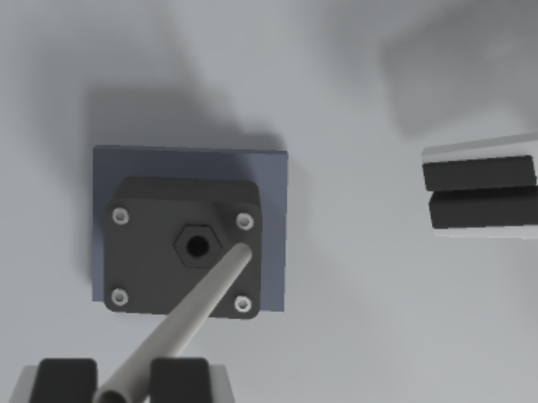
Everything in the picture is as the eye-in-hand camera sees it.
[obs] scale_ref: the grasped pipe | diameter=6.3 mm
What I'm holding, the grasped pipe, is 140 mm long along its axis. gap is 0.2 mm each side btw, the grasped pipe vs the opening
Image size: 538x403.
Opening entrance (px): [197, 247]
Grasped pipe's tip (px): [241, 253]
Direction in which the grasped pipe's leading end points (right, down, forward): [0.25, 0.06, 0.97]
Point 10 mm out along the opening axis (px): [195, 256]
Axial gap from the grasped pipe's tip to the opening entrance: 4.1 mm
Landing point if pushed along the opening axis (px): [241, 249]
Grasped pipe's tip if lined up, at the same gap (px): [196, 251]

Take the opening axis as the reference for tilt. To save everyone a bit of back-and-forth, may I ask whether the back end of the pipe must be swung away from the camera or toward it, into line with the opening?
Away

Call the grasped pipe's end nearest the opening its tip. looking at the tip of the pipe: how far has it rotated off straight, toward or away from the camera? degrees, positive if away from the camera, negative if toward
+7°

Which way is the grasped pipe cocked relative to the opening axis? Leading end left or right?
Right

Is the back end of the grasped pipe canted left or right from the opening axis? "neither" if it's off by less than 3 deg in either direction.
Left
